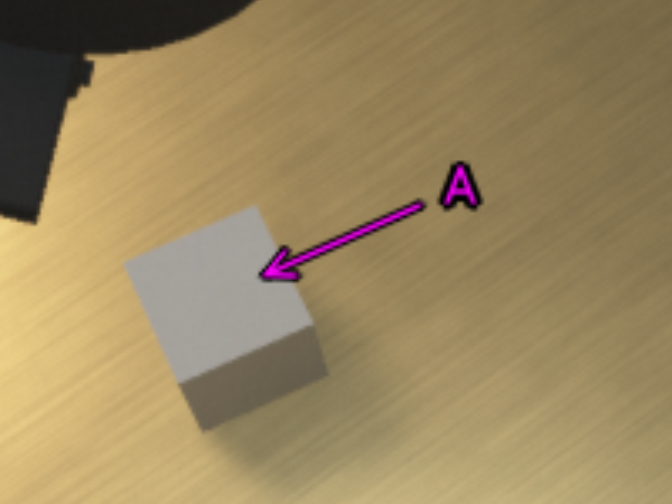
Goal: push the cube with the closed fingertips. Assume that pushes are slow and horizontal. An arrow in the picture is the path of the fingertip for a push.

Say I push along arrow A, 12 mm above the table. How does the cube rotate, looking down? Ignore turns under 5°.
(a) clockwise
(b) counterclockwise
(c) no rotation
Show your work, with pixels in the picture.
The push goes from (419, 205) to (266, 274).
In the picture, it goes mostly left.
The center of mass is at (228, 320). Projected to the push's height, it's at (231, 326).
The push's line passes above the center of mass.
Pushing left, above the center of mass, turns it counterclockwise.
Answer: b
